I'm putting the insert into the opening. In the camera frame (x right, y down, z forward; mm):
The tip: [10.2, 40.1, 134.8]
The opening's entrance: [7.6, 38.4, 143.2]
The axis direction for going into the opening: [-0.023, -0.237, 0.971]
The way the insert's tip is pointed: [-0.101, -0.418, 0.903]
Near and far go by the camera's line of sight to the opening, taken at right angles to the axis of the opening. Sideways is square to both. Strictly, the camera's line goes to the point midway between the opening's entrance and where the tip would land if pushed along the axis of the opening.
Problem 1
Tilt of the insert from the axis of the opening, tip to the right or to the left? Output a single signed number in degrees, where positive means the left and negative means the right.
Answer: 2.6
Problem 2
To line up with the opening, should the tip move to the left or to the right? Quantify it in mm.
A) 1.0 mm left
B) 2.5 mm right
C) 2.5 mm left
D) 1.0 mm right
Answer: C
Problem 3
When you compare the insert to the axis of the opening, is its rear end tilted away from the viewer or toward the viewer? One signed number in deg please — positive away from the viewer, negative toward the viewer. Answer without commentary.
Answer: 11.7
